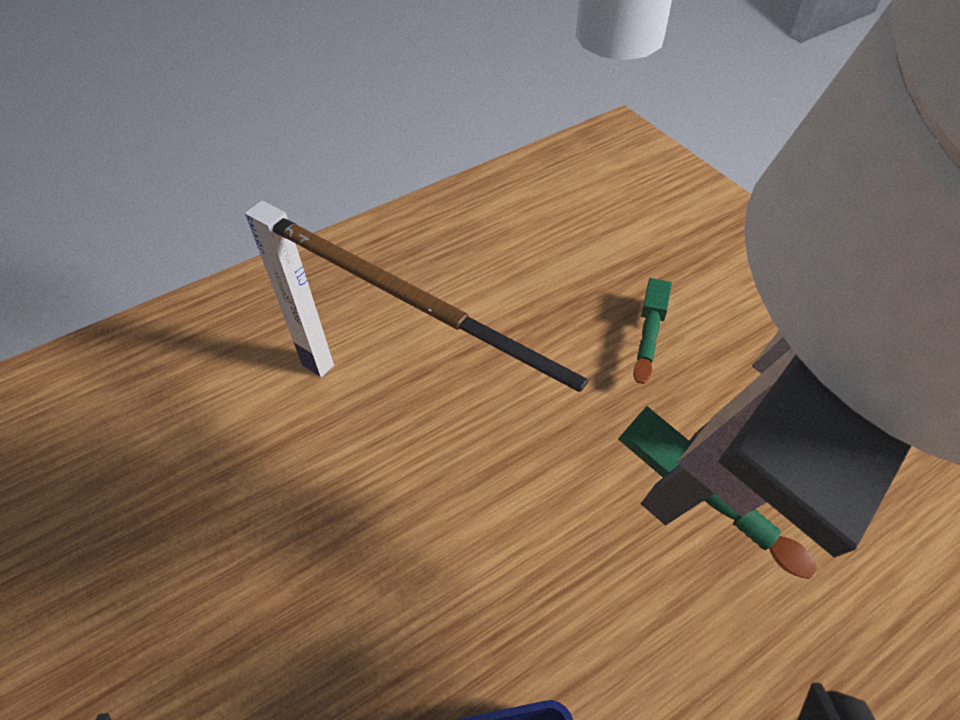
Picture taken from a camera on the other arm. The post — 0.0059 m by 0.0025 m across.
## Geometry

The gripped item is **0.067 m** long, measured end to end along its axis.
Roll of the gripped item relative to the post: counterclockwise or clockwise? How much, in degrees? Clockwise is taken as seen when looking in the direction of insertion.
16 degrees counterclockwise

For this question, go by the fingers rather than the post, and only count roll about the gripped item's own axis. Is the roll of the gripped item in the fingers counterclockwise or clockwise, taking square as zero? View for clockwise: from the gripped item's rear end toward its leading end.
Counterclockwise

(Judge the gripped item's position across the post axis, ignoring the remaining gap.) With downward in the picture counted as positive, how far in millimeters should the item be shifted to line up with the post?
-3.2 mm

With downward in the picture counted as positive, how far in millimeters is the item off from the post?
+3.2 mm

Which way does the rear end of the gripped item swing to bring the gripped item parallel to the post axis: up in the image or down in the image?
Up

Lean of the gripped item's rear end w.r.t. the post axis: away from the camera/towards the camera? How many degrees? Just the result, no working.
9 degrees away

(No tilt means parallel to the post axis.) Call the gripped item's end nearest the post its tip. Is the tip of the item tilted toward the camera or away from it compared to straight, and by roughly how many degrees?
Toward the camera, 9°

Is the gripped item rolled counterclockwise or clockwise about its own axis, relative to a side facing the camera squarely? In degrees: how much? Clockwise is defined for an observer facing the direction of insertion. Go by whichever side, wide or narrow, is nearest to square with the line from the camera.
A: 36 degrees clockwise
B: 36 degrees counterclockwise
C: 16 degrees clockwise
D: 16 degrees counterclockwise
C

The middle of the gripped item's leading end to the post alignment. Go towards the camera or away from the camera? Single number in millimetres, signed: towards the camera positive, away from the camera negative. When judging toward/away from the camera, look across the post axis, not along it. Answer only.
-2.4

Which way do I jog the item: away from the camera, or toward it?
away

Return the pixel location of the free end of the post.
(584, 386)

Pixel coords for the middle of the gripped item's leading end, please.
(631, 422)

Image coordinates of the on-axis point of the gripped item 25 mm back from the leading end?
(696, 476)

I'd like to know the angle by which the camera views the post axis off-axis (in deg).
77

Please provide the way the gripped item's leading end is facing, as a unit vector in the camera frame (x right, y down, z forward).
[-0.74, -0.64, 0.21]

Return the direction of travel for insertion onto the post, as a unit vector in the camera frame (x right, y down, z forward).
[-0.81, -0.44, 0.37]

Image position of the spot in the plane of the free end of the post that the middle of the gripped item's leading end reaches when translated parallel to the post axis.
(578, 394)

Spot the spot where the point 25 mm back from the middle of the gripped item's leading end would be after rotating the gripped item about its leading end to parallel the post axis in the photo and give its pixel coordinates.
(706, 462)

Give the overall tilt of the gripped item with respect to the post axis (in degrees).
15
